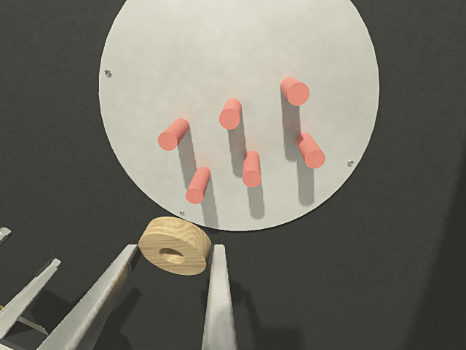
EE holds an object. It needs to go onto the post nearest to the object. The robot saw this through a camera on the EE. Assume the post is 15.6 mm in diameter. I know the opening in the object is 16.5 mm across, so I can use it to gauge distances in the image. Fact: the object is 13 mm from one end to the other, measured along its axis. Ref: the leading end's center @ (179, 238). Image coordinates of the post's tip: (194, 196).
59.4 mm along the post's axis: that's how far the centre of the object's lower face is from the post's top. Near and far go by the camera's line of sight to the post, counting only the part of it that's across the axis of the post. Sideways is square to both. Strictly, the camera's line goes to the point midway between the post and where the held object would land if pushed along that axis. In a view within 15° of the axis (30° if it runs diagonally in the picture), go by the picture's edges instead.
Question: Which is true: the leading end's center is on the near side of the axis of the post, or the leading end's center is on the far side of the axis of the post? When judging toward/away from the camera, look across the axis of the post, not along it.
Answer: Near side
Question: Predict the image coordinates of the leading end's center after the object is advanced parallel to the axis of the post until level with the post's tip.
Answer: (196, 193)
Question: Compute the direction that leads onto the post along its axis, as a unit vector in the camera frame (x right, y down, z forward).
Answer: [0.06, -0.43, 0.90]
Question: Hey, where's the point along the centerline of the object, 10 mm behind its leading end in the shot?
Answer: (173, 252)
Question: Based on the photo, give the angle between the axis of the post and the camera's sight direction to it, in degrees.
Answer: 32 degrees
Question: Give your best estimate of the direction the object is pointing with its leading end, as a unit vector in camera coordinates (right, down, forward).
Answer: [0.22, -0.64, 0.74]
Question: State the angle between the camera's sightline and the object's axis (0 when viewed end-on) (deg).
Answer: 59 degrees
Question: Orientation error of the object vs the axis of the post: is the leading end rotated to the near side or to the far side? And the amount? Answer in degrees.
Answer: Near side, 18 degrees
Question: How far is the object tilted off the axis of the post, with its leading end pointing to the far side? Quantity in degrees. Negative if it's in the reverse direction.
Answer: -18
